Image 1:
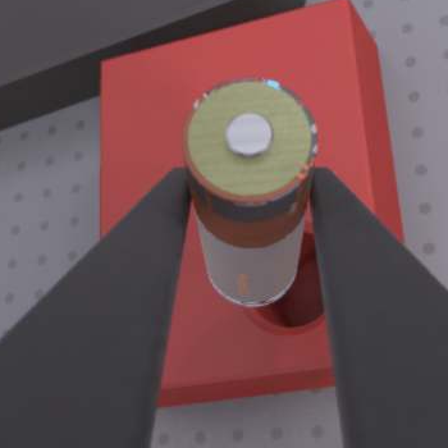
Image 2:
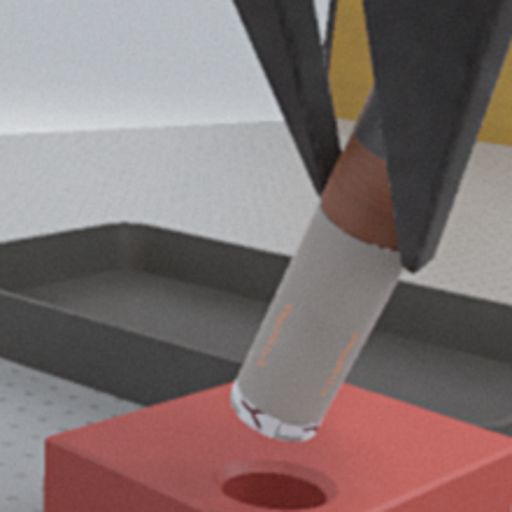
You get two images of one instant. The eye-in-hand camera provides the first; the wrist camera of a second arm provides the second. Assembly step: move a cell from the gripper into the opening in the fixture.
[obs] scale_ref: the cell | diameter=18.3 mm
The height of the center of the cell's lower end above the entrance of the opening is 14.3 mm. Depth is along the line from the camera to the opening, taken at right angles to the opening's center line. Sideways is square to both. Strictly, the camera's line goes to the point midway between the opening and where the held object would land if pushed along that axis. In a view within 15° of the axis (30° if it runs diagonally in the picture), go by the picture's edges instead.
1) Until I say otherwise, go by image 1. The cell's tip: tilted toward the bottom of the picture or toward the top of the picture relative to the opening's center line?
down

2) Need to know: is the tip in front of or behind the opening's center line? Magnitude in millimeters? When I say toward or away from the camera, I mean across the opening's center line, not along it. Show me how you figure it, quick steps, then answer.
Image 1: tip at x=251, y=261, opening at x=289, y=276
Image 2: tip at x=273, y=411, opening at x=275, y=483
Let g be the gap along the axis, d the offset away from image 1's camera, and s the offset downward in image 1
s ≈ 1.4 mm
In image 1 it looks 7.8 mm out along the axis: 0.4 g + 0.92 d - 0.01 s = 7.8
In image 2 it looks 13.9 mm out along the axis: 0.92 g + 0.38 d - 0.11 s = 13.9
Solving: g = 14.3 mm, d = 2.3 mm
So: 2.3 mm behind

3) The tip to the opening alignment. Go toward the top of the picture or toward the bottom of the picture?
up

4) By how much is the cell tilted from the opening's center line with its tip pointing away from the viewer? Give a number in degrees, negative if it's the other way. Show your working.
Tip at x=251, y=261
50 mm back along its center line: x=250, y=175
If it were straight, that would be at x=127, y=187
The difference has a component of 85.3 px toward the viewer
At about 5.61 px/mm, that's 85.3 / 5.61 = 15.2 mm
Its rear end leans asin(15.2 / 50) = 18° that way, so its tip points away from the viewer
So: 18
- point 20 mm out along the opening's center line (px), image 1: x=253, y=254
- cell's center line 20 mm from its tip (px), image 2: x=315, y=328
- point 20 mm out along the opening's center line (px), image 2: x=286, y=388
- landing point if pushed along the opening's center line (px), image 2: x=265, y=479
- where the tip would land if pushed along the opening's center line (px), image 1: x=277, y=277

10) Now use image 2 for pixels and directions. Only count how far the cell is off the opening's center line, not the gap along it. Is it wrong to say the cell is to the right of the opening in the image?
Yes

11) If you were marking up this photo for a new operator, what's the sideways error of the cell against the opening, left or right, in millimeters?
Left, 2.0 mm
